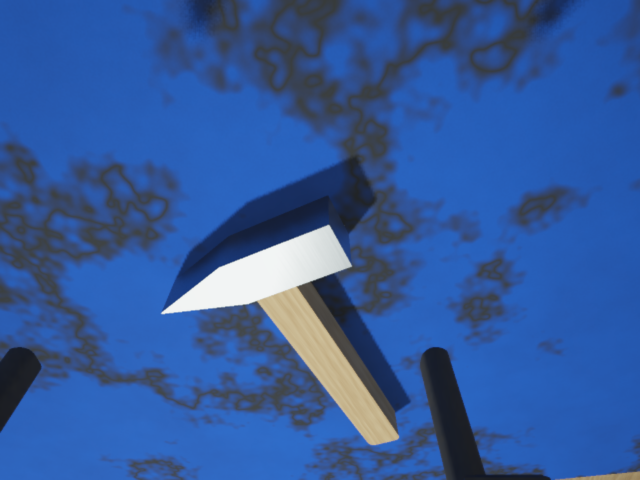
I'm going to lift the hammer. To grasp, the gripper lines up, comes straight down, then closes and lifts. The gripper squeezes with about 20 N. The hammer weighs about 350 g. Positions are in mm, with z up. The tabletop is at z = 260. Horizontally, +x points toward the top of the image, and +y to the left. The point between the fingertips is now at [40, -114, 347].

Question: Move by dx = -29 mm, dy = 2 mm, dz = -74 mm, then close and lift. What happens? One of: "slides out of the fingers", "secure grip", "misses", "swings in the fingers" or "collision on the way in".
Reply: secure grip

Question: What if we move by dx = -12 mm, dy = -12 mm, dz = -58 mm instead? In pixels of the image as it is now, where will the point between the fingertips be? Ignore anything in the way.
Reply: [286, 262]

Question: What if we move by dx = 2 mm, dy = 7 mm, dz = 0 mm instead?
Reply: [204, 353]

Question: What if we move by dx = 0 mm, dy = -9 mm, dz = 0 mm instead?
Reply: [261, 357]

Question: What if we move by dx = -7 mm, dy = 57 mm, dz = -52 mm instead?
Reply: [109, 261]
